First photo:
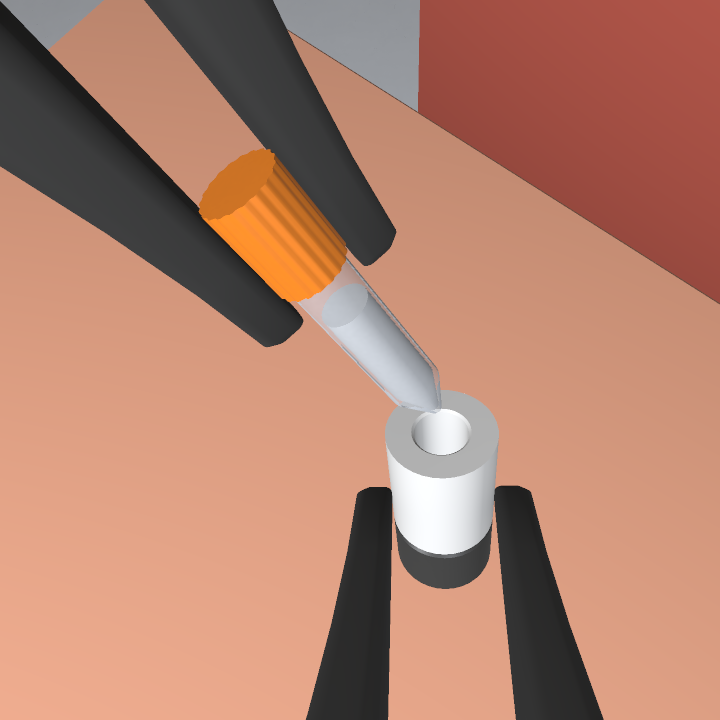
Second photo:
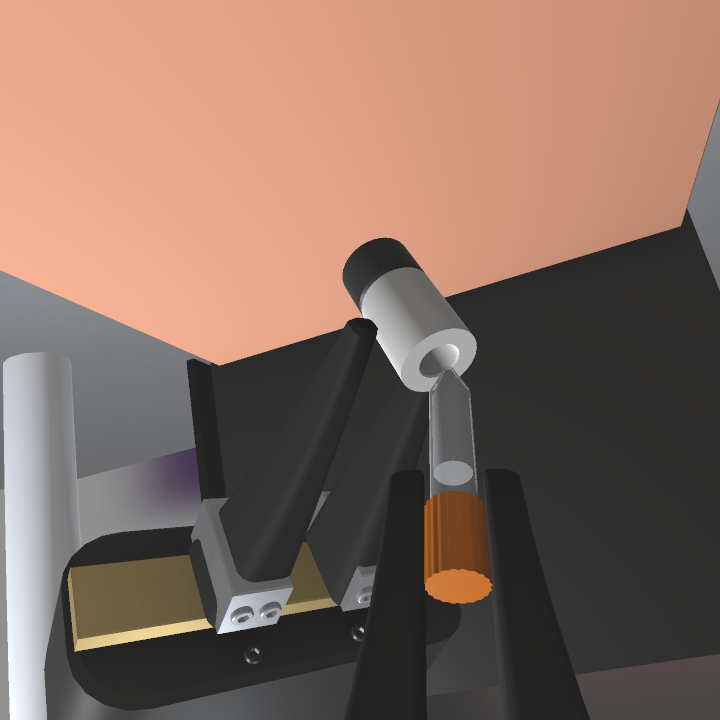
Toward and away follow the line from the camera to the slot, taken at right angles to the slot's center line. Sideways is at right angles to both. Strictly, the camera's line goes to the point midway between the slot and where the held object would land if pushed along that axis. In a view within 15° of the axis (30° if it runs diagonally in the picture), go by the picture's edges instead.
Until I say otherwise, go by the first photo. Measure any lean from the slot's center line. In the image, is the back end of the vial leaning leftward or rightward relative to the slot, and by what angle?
Leftward, 25°
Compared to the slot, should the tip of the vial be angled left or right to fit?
Left.
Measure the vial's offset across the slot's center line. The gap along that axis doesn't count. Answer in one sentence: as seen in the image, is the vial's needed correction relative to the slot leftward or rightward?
Its needed correction is rightward.
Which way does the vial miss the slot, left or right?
left
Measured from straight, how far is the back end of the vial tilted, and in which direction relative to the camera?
9°, toward the camera
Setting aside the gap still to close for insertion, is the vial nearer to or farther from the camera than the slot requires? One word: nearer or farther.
farther
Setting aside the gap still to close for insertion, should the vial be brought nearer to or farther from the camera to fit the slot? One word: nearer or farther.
nearer
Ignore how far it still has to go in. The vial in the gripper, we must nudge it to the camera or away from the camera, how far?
To the camera, 1.3 mm.
